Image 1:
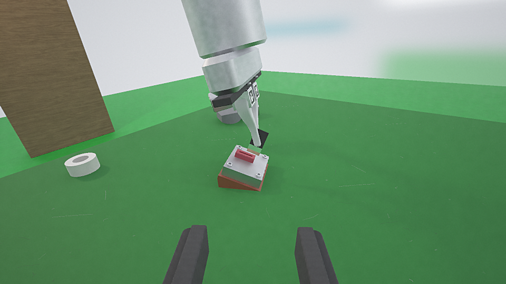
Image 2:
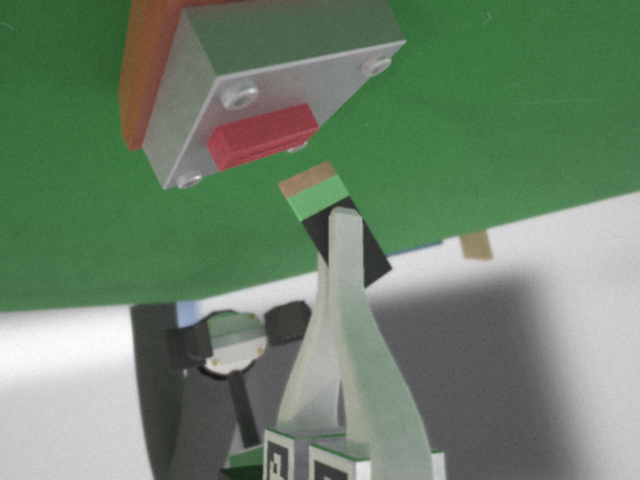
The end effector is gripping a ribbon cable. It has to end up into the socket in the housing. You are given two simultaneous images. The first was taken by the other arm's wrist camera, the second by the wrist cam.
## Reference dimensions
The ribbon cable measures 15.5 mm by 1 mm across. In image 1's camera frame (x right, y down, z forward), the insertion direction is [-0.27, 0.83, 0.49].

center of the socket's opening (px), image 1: (245, 153)
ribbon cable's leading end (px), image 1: (252, 153)
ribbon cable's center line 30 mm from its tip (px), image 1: (262, 131)
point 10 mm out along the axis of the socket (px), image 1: (247, 146)
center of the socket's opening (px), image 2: (271, 149)
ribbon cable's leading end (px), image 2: (304, 171)
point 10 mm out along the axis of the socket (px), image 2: (291, 190)
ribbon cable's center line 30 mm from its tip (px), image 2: (369, 280)
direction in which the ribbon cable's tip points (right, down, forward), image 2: [-0.51, -0.86, 0.02]
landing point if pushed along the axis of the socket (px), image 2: (292, 147)
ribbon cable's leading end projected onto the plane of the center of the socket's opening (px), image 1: (251, 157)
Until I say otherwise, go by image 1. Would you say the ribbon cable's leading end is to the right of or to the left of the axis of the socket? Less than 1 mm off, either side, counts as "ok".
right
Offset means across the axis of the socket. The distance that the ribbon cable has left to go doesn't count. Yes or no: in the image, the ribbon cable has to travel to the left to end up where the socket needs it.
Yes
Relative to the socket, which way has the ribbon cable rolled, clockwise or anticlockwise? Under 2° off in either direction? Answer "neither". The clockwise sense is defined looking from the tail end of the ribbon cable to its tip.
neither
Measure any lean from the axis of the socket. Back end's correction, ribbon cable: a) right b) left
b
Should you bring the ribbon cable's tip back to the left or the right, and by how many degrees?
The right, 4°
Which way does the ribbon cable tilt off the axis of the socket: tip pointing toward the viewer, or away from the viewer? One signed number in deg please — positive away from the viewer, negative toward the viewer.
-3
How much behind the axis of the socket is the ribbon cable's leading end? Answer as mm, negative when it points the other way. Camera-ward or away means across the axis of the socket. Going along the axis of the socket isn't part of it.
-4
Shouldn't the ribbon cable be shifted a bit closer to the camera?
No
